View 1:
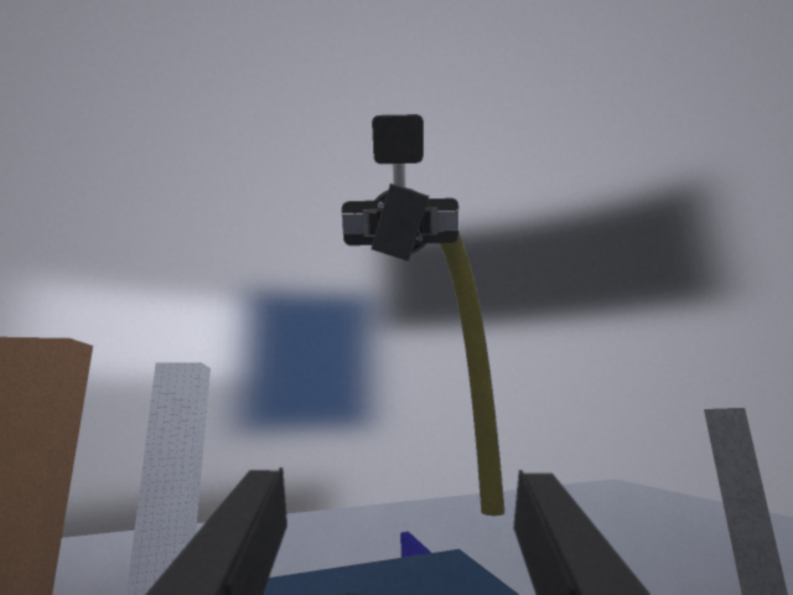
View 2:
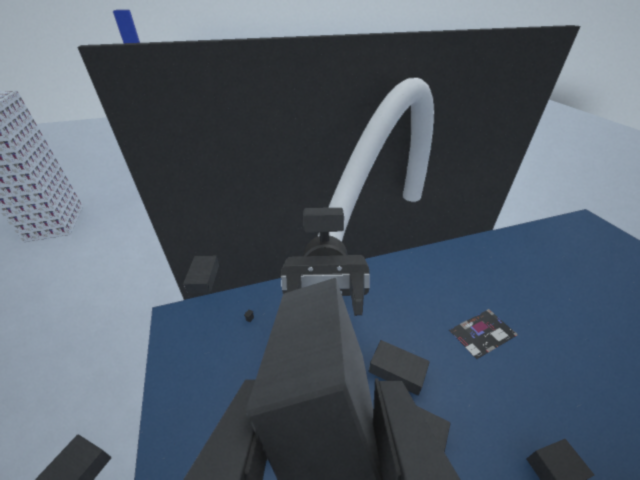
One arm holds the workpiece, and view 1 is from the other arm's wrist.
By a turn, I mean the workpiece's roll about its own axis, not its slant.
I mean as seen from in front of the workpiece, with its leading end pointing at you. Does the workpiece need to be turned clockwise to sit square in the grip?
no
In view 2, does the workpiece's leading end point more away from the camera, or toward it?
away
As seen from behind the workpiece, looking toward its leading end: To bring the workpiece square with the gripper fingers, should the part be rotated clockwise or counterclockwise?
clockwise
